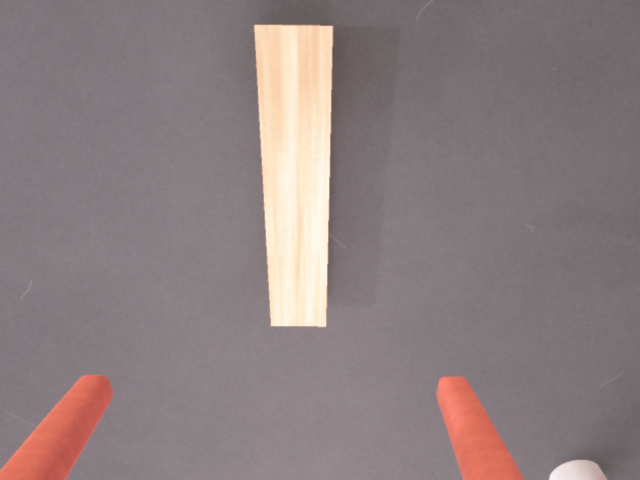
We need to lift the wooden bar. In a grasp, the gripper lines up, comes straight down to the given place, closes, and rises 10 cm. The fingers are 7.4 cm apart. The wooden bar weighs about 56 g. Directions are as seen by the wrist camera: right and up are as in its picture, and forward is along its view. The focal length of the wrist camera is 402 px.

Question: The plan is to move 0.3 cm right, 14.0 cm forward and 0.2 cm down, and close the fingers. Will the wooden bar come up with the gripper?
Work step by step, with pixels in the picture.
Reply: Open fingertips: (242, 300) and (371, 300)
Their height above the table: 0.3 cm
Way in: clear.
The fingers overlap it by 1.9 cm from their tips.
Width at the pads: 2.8 cm
Once gripped, the pads press on it head-on.
Weight: about 56 g
Center of mass: (297, 193), 6.9 cm horizontally from the middle of where it's gripped
The pads can hold that.
Answer: Yes.

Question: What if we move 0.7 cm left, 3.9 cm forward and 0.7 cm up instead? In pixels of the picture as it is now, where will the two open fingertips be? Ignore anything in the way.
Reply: (151, 321) and (379, 322)

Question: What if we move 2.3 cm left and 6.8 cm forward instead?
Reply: (142, 323) and (329, 324)

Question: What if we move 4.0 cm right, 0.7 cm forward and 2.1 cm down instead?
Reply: (289, 462) and (594, 463)

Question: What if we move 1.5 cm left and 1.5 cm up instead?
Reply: (44, 320) and (370, 322)

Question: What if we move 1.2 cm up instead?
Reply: (111, 332) and (437, 333)

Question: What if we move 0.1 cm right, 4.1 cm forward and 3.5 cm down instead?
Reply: (180, 448) and (405, 449)

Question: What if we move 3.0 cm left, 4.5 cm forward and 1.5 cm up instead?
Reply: (90, 293) and (309, 294)
